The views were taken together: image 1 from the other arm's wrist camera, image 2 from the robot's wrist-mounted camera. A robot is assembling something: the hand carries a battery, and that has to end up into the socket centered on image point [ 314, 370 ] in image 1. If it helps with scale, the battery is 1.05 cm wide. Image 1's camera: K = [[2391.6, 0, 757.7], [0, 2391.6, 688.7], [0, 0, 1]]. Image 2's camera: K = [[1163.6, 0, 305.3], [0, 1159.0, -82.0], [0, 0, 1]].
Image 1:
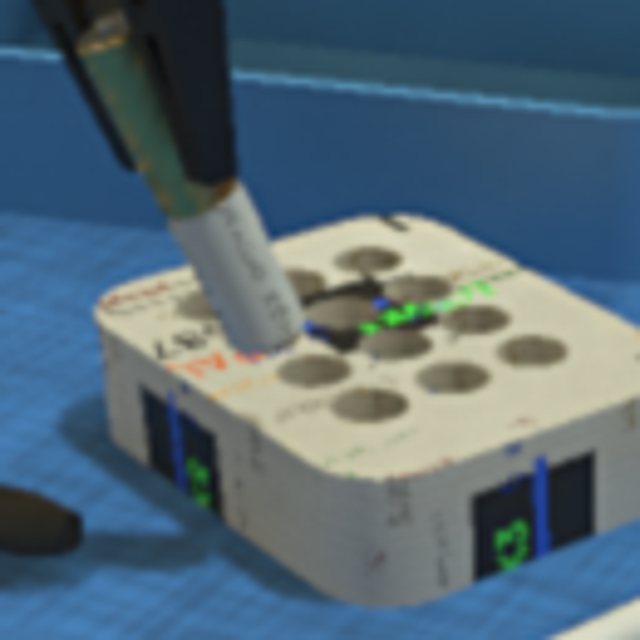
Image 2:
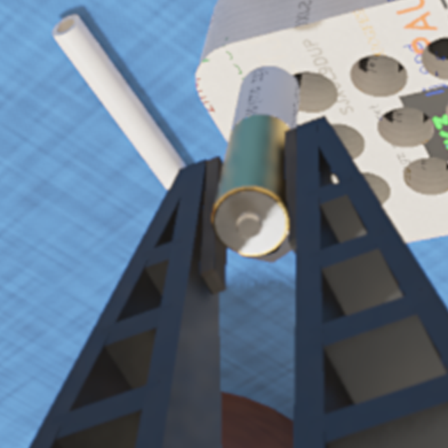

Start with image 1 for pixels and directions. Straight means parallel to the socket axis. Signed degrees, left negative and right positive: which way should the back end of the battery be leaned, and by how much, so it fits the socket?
+20°

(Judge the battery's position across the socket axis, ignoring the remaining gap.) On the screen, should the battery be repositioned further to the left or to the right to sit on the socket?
It should be repositioned further to the right.

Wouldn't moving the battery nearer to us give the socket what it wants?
No

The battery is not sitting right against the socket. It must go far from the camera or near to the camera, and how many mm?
Far from the camera, by 19.1 mm.
